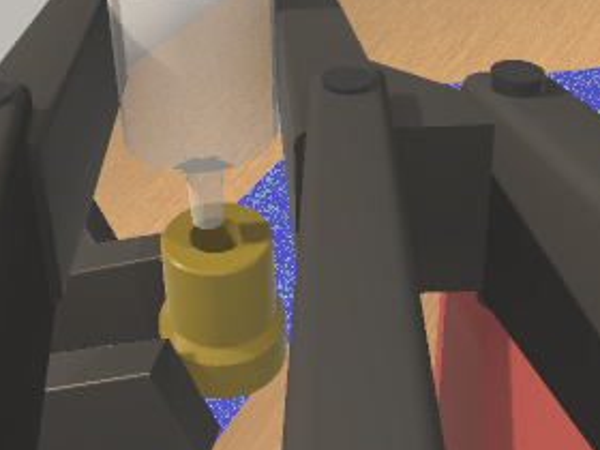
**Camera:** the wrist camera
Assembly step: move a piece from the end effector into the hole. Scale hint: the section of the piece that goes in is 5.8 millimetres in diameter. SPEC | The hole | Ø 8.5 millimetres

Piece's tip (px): (208, 219)
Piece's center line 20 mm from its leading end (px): (199, 102)
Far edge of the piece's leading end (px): (207, 210)
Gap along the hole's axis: 0.003 m
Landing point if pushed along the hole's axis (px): (209, 234)
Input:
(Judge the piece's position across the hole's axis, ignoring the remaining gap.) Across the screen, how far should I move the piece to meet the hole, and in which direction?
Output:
1 mm to the right
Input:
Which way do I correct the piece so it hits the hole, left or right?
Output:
right
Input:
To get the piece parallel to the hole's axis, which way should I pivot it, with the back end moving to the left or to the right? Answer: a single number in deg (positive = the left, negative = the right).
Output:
-0.1
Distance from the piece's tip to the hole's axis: 0.001 m
